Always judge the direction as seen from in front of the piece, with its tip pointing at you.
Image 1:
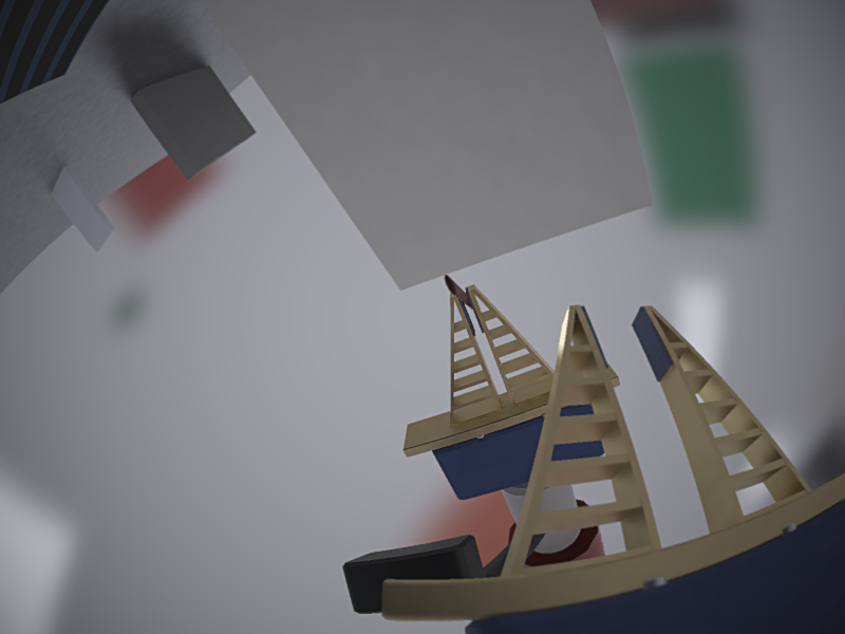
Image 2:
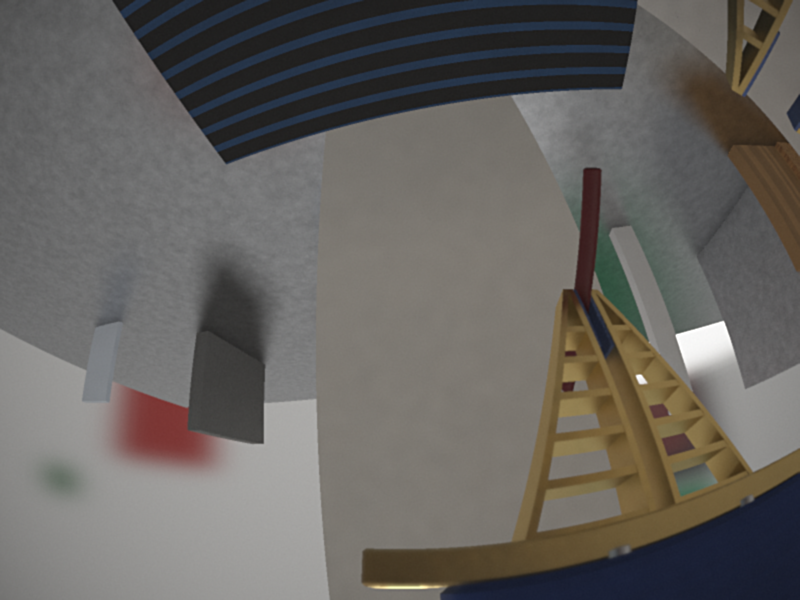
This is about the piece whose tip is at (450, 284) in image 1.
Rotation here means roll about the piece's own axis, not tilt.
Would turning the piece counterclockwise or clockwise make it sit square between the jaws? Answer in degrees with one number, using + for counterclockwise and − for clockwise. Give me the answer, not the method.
-6.5
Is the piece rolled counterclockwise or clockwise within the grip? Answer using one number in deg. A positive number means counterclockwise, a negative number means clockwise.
6.5
